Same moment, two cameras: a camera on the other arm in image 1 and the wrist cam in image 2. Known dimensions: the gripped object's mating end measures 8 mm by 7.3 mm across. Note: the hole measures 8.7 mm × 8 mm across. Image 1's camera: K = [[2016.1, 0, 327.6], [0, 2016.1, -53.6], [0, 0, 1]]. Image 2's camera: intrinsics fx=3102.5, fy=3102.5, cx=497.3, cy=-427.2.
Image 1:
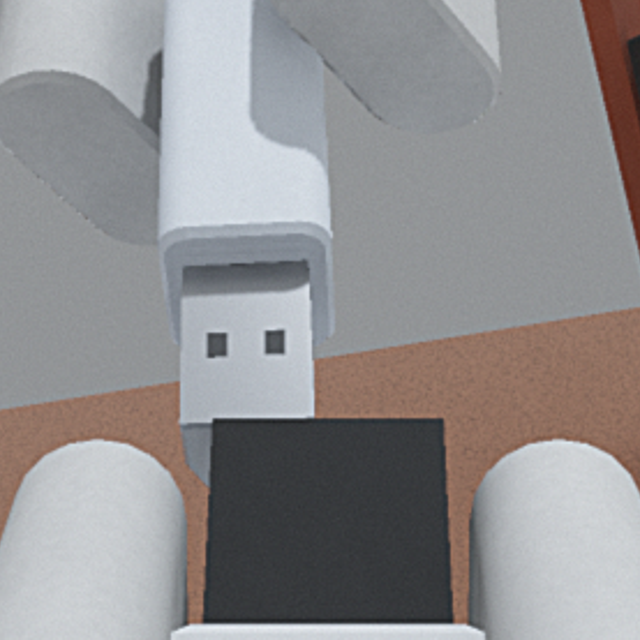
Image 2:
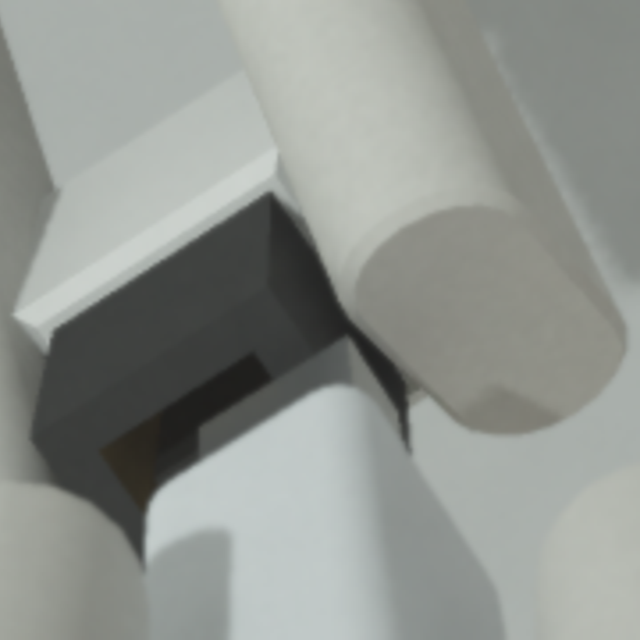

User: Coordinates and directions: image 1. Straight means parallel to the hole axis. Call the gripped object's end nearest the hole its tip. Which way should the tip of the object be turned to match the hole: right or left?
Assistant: Left
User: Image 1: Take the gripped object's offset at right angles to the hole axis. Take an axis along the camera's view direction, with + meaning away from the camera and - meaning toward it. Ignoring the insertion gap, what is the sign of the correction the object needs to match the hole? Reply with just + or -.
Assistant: -
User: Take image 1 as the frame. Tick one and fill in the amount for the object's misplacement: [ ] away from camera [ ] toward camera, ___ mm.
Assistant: Away from camera, 0.8 mm
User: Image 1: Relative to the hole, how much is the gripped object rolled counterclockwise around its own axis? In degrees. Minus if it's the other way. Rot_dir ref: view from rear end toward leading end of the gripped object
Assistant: -2
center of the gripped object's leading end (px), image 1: [250, 457]
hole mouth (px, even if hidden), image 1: [328, 477]
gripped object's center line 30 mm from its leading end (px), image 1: [246, 88]
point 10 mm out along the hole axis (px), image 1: [328, 337]
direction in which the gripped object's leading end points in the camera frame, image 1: [0.04, 0.69, -0.72]
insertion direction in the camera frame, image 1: [0.00, 0.69, -0.72]
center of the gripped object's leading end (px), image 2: [315, 442]
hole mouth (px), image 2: [223, 467]
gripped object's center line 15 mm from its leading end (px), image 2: [326, 588]
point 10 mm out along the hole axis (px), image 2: [216, 566]
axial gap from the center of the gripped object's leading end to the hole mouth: 1.8 mm
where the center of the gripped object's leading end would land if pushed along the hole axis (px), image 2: [315, 426]
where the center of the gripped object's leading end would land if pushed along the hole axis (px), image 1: [249, 483]
